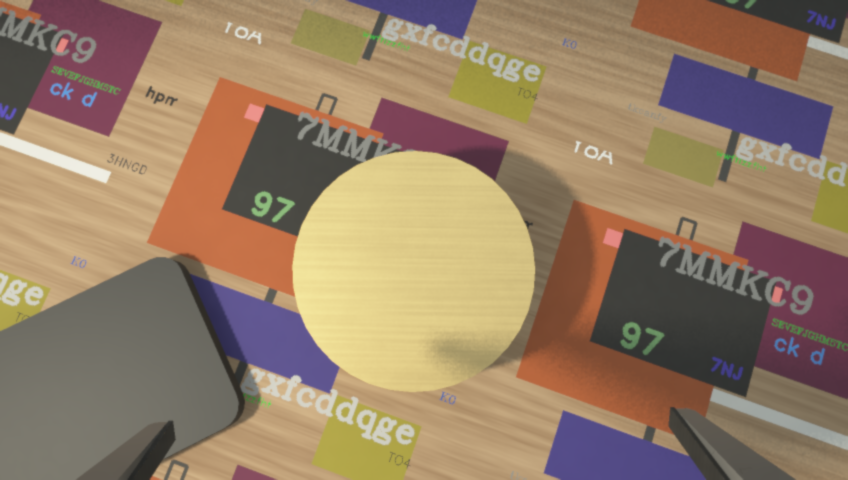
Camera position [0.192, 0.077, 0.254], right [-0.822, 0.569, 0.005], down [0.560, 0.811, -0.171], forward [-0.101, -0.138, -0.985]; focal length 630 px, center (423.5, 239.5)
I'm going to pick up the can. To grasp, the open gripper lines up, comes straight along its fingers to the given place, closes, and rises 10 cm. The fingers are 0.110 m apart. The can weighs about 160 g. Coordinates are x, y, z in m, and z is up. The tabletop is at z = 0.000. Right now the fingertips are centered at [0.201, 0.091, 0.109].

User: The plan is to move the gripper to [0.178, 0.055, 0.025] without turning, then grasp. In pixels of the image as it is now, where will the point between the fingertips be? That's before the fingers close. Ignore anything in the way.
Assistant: [418, 277]

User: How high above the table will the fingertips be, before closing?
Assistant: 0.025 m

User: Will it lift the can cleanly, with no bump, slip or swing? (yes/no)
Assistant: yes

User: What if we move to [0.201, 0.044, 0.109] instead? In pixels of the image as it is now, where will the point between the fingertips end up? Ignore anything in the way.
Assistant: [309, 254]

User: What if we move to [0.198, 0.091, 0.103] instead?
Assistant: [434, 411]
